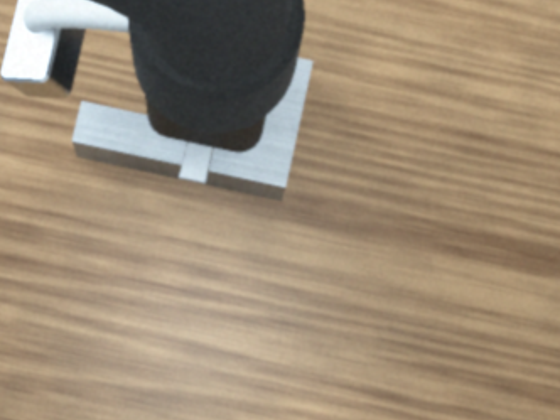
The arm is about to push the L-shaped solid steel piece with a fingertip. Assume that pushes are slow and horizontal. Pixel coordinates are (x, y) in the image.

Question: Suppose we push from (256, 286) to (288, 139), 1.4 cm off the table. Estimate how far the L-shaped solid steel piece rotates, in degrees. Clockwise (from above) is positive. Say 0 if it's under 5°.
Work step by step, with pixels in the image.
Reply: In the image, it goes mostly up.
The center of mass is at (212, 139).
The push's line passes right of the center of mass.
Pushing up, right of the center of mass, turns it counterclockwise.
Answer: -31
